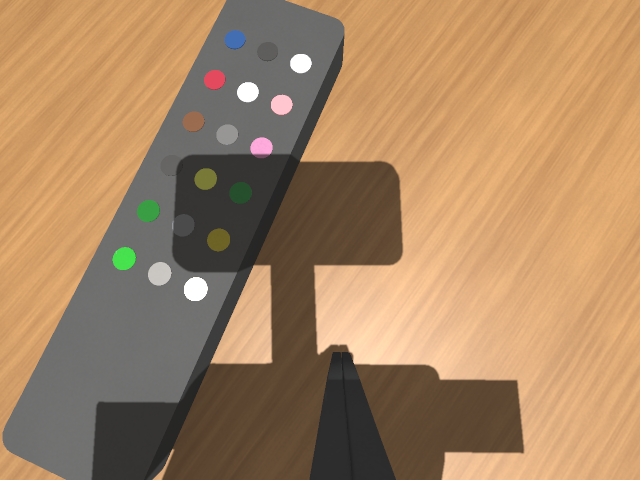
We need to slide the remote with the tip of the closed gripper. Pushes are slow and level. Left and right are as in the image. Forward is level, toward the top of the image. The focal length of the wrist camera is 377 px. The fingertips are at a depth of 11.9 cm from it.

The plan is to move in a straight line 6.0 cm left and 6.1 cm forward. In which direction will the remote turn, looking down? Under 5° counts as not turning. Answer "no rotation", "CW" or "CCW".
no rotation

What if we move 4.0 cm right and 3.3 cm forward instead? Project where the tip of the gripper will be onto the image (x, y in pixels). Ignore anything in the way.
[461, 256]
